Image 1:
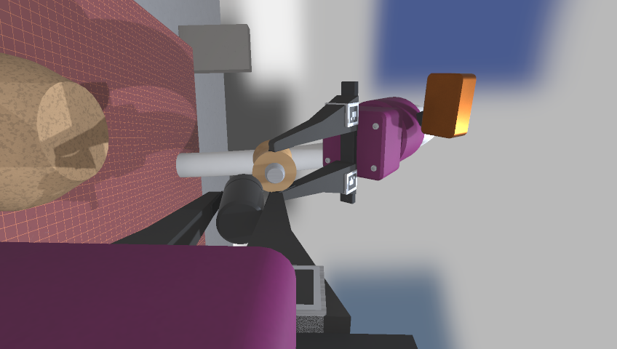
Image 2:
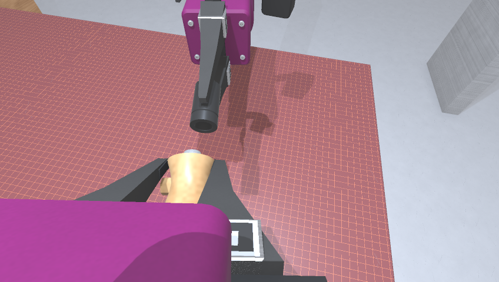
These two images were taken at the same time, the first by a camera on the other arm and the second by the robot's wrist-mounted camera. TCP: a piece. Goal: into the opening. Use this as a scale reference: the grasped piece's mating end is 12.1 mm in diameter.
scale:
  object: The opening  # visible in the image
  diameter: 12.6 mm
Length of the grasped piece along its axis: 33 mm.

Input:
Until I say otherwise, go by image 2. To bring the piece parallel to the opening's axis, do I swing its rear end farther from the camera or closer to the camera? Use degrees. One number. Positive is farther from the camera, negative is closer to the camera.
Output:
1
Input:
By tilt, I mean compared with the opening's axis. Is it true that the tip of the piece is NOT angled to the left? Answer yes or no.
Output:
no
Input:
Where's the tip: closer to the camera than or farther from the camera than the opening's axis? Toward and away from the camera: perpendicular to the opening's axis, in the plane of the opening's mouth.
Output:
closer
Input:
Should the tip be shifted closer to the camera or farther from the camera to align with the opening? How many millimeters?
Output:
16.7 mm farther
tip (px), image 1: (275, 175)
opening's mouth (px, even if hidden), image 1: (243, 192)
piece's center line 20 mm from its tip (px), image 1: (273, 164)
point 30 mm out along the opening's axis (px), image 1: (245, 174)
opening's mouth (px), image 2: (203, 126)
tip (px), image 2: (192, 152)
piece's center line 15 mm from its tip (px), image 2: (190, 177)
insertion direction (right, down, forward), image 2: [0.02, -0.89, 0.46]
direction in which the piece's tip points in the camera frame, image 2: [-0.04, -0.88, 0.46]
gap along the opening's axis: 28.2 mm
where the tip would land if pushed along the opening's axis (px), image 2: (197, 112)
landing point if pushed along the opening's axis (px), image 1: (278, 192)
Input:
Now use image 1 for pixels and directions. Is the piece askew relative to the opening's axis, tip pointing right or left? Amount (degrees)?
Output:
1° left
